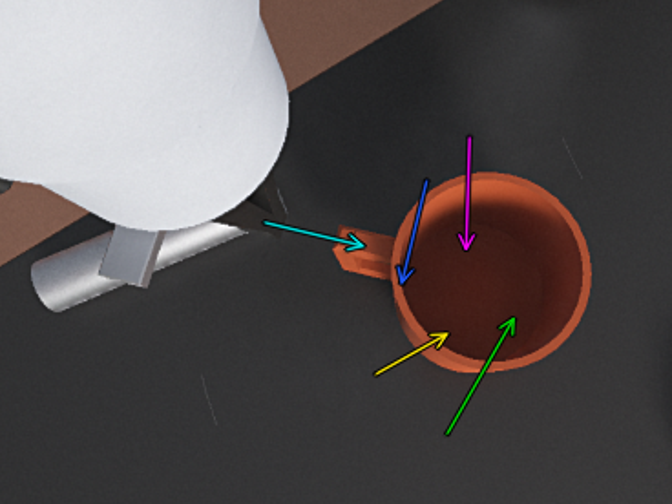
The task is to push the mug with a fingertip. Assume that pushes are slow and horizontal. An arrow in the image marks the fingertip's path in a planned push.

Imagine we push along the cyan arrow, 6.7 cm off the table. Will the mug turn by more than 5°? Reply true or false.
false
